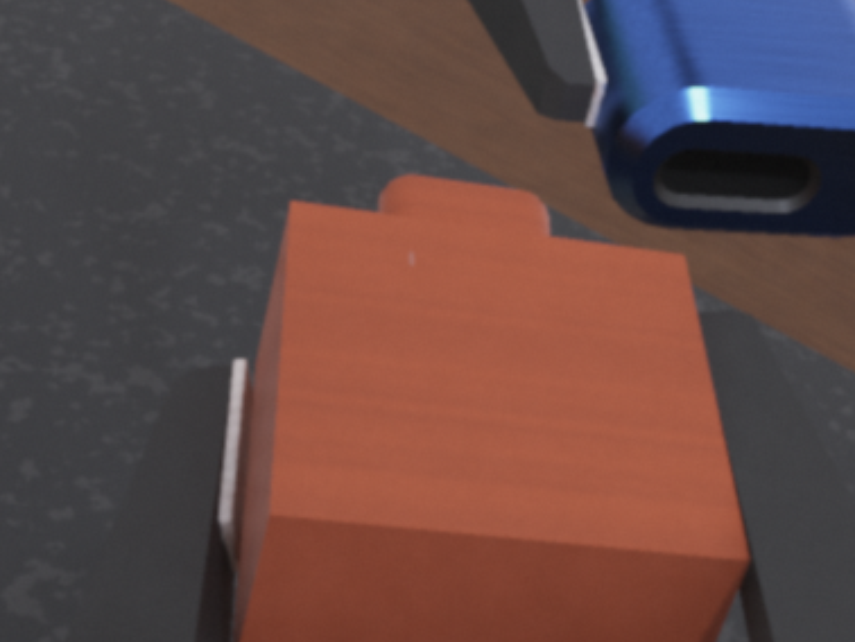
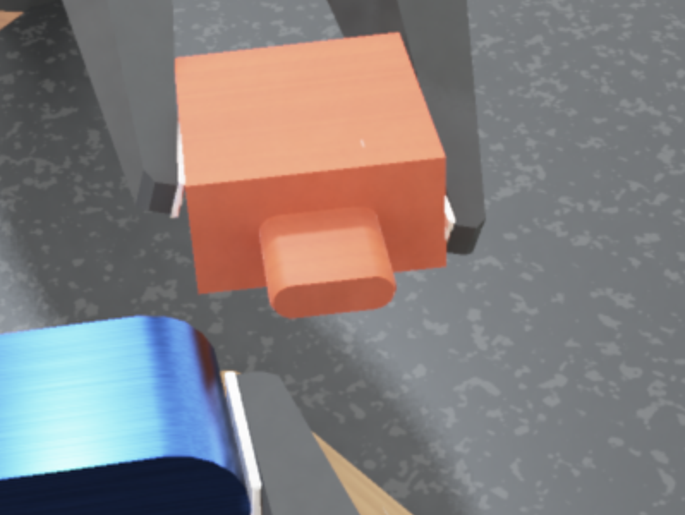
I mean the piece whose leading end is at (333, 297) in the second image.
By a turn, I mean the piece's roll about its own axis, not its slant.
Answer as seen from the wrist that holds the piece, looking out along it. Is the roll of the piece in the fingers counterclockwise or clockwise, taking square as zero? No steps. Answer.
Clockwise
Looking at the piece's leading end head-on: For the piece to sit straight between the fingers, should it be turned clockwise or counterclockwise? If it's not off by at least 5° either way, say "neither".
Clockwise
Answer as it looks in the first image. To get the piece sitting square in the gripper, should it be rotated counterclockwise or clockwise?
Counterclockwise
